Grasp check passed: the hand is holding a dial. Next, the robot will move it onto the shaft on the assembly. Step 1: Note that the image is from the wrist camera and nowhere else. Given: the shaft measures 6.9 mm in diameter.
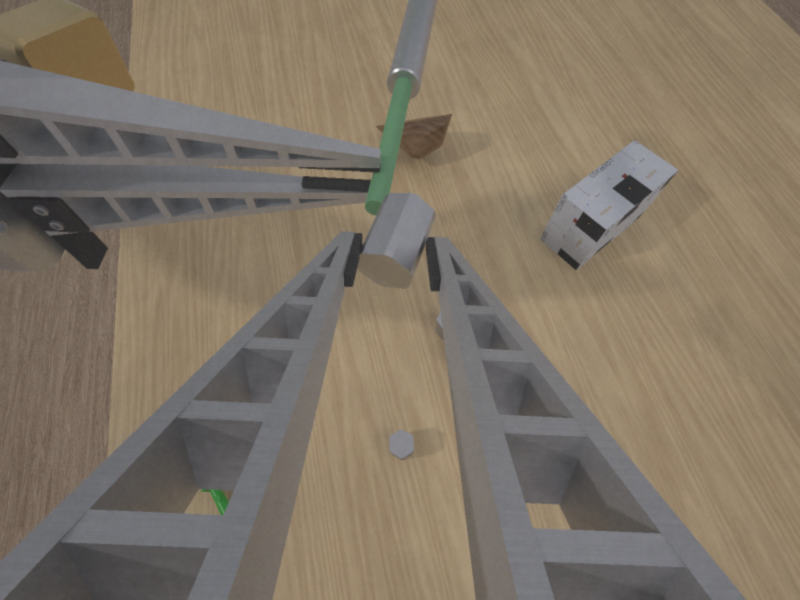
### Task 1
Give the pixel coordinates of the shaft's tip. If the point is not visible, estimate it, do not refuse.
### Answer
(375, 208)
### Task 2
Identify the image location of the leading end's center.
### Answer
(409, 211)
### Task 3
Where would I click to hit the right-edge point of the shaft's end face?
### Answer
(385, 210)
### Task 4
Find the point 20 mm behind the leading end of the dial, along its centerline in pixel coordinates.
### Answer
(387, 264)
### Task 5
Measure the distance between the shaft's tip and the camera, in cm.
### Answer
13.4 cm
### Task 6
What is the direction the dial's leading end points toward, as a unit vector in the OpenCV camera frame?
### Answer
[0.32, -0.84, 0.44]
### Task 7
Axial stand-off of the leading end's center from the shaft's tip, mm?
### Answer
3 mm
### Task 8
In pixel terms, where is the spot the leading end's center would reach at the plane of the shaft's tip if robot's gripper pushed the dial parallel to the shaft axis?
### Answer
(410, 204)
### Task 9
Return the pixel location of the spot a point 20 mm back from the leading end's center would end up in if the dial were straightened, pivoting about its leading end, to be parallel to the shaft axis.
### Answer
(399, 265)
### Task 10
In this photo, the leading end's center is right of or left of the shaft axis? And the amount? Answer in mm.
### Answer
Right, 10 mm
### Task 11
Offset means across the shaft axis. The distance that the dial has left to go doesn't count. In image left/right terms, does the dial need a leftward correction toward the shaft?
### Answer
Yes
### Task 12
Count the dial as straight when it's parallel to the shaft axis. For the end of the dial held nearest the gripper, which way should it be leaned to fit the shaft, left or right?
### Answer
right
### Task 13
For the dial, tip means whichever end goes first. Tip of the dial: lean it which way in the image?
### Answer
Left
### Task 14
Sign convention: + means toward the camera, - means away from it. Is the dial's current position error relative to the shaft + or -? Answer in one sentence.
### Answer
The error is +.
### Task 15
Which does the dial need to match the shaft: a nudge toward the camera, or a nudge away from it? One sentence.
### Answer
It needs a nudge away from the camera.
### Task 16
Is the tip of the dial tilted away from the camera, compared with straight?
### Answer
No
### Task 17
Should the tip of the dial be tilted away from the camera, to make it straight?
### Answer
Yes
